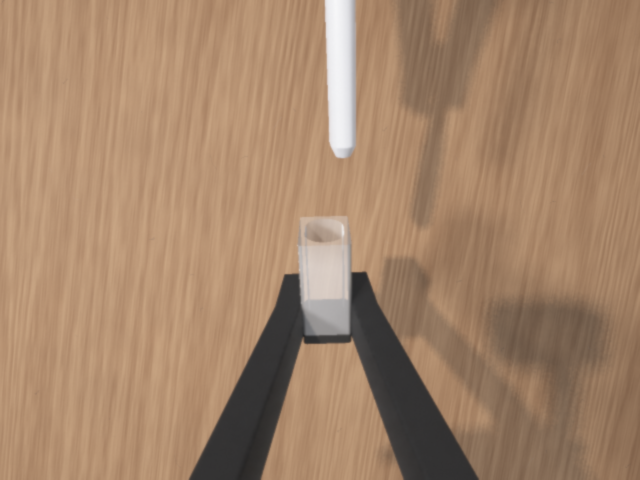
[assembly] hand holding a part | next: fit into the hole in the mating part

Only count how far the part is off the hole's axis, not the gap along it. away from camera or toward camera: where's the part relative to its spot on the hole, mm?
away from camera, 9.7 mm
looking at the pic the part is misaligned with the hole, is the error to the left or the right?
to the right
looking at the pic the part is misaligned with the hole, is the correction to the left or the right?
to the left
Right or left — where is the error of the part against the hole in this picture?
Right
